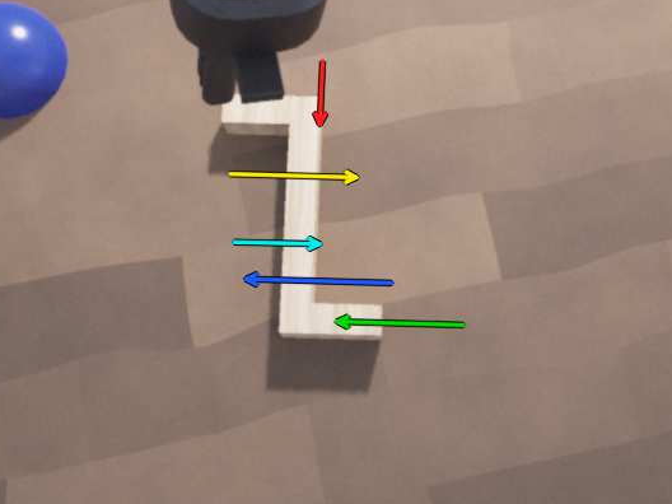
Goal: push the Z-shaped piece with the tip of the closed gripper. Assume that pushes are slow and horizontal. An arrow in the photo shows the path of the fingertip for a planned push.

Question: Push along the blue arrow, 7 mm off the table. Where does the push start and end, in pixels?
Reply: From (391, 283) to (246, 279)

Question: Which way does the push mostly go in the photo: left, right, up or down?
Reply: left

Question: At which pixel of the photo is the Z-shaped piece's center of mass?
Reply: (301, 216)

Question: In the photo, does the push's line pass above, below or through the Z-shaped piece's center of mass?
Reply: Below it

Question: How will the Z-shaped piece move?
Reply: It slides, and turns clockwise by about 30° (seen from above).
